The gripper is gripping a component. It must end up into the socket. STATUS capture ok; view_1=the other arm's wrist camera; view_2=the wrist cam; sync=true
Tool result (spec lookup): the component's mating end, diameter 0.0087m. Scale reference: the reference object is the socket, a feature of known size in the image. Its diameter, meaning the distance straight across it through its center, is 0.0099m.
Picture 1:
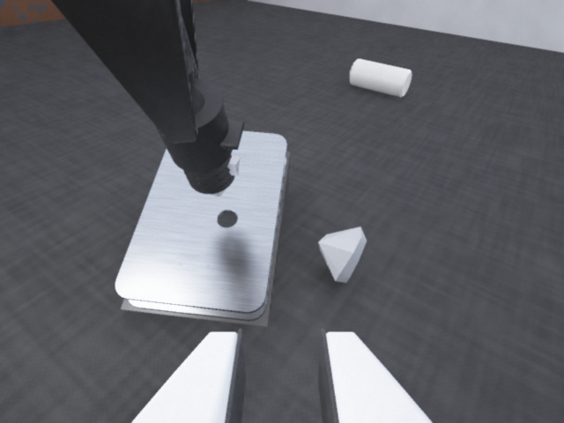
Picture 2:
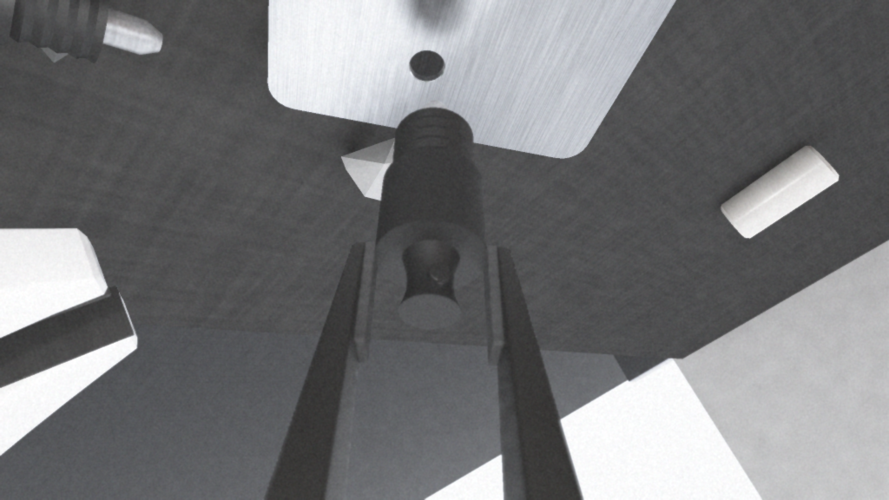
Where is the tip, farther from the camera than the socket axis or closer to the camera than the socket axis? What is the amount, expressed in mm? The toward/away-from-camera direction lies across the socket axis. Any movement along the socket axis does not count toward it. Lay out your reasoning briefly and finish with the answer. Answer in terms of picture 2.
Picture 2: tip at (435, 108), socket at (427, 66)
Picture 1: tip at (218, 191), socket at (227, 218)
Let g be the gap along the axis, d the offset away from picture 2's camera, and s the offset to the right in picture 2
s ≈ 2.0 mm
In picture 2 it looks 10.2 mm out along the axis: 0.55 g + 0.83 d - 0.01 s = 10.2
In picture 1 it looks -0.9 mm across the axis (right is positive): 0.99 d + 0.15 s = -0.9
Solving: g = 20.4 mm, d = -1.2 mm
Final answer: closer, 1.2 mm

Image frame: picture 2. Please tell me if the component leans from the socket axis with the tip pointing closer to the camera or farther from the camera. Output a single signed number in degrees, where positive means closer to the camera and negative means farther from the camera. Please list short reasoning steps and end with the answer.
Tip at (435, 108)
50 mm back along its center line: (431, 256)
If it were straight, that would be at (439, 263)
The difference has a component of 6.7 px closer to the camera
At about 2.97 px/mm, that's 6.7 / 2.97 = 2.3 mm
Its rear end leans asin(2.3 / 50) = 3° that way, so its tip points farther from the camera
Final answer: -3
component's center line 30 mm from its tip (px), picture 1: (201, 147)
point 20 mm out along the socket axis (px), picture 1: (221, 195)
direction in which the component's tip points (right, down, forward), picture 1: [0.03, 0.48, 0.88]
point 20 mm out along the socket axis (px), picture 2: (427, 111)
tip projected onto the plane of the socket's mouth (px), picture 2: (433, 62)
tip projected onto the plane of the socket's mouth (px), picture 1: (224, 215)

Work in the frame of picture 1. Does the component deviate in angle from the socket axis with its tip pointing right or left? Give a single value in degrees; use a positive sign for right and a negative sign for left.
3
